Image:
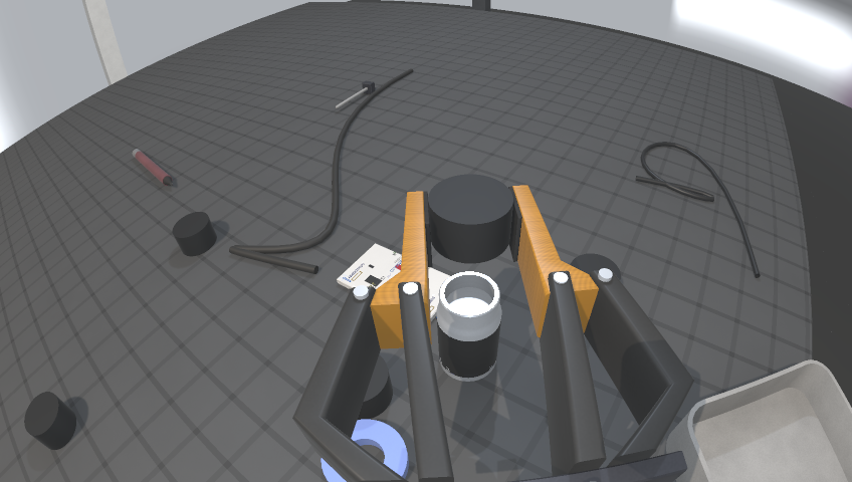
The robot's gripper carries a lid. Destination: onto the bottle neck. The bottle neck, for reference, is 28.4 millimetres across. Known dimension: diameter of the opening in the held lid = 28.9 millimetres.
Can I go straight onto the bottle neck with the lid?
Yes. It's lined up and straight, so push it straight on.
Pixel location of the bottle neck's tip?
[469, 292]
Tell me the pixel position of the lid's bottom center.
[470, 236]
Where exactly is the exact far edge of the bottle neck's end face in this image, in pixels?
[469, 271]
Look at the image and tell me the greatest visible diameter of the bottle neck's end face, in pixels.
59
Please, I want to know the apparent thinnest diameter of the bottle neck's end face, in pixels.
44
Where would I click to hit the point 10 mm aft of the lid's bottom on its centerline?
[470, 217]
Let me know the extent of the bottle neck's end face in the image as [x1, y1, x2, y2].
[440, 271, 499, 315]
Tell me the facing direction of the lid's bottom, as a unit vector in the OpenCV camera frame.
[0.06, 0.75, 0.66]
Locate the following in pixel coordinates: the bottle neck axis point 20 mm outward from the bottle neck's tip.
[470, 261]
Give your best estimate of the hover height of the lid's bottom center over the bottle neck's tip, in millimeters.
34.4
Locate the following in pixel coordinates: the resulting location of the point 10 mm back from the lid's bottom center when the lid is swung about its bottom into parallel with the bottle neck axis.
[470, 217]
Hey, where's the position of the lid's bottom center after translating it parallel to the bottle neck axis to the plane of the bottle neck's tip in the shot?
[469, 292]
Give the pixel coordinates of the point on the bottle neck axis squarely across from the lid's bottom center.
[470, 236]
